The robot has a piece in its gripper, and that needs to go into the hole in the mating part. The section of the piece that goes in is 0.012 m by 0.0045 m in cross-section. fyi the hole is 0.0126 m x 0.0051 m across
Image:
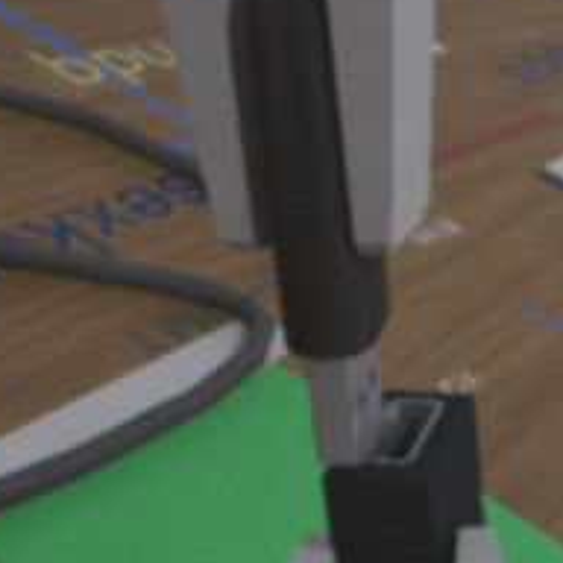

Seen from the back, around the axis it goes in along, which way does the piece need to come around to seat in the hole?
Clockwise
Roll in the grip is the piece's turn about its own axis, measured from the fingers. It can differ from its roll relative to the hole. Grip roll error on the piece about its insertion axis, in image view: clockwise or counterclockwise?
counterclockwise
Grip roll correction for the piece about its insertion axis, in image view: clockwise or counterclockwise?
clockwise
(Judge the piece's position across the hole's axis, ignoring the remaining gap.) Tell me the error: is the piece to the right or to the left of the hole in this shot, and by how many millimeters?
To the left, 5.2 millimeters
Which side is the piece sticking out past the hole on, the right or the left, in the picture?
left
